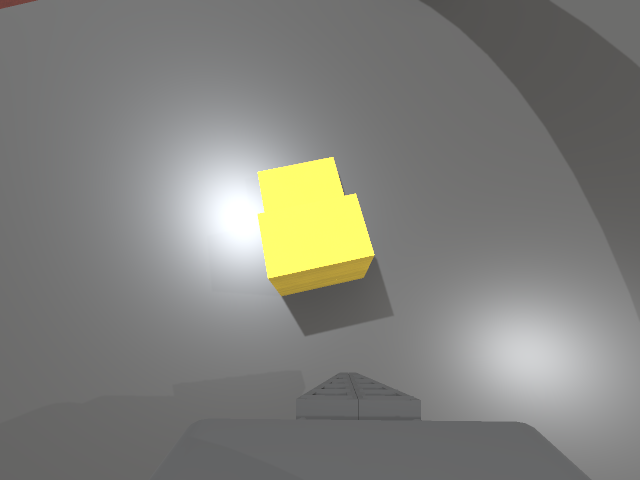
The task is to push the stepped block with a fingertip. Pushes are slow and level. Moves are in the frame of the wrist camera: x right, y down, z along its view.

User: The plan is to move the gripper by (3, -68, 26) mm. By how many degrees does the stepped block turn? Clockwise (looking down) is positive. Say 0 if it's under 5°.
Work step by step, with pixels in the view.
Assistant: The push goes from (348, 382) to (349, 235).
In the view, it goes mostly up.
The center of mass is at (311, 233). Projected to the push's height, it's at (310, 224).
The push's line passes right of the center of mass.
Pushing up, right of the center of mass, turns it counterclockwise.
Answer: -18
